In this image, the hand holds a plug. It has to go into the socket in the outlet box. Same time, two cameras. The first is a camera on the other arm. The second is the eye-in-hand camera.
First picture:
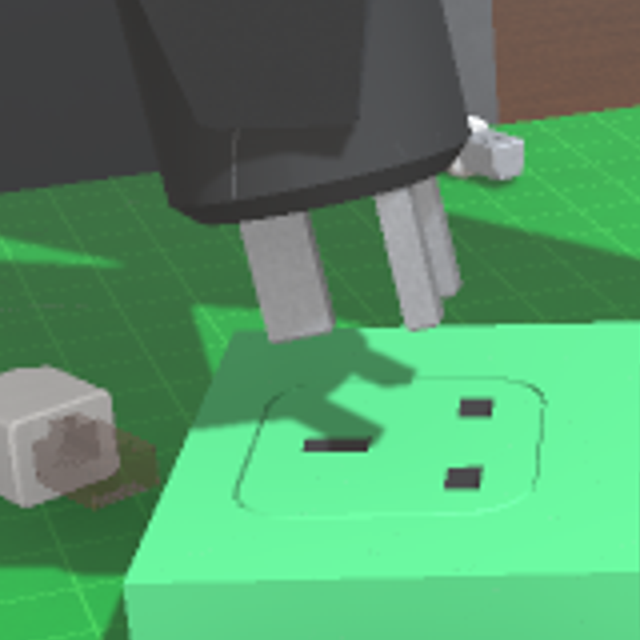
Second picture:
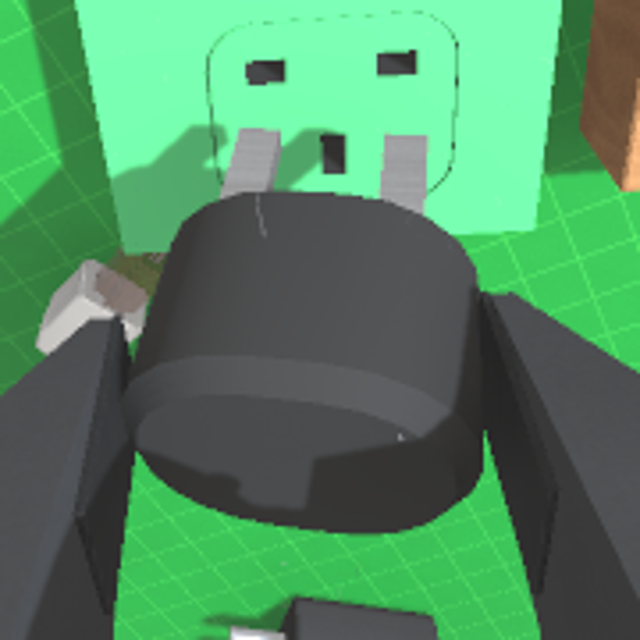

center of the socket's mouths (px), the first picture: (395, 443)
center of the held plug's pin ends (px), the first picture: (362, 324)
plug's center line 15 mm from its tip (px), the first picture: (333, 207)
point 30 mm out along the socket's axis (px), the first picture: (377, 221)
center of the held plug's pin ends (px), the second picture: (334, 184)
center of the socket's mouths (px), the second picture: (332, 117)
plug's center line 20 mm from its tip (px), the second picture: (319, 282)
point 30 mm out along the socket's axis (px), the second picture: (350, 220)
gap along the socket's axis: 16.0 mm
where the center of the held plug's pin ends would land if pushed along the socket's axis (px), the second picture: (327, 133)
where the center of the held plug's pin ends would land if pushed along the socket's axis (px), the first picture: (372, 440)

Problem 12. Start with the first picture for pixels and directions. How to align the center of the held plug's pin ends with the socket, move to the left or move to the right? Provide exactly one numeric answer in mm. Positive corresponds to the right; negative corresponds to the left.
2.9

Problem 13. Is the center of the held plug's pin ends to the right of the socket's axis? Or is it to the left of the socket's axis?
left

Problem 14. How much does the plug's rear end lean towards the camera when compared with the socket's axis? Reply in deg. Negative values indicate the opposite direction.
-12.6

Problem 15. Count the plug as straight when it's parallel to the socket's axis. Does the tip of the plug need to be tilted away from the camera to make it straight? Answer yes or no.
yes

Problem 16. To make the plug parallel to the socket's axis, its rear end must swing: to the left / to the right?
right

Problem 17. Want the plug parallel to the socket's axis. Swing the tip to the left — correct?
yes
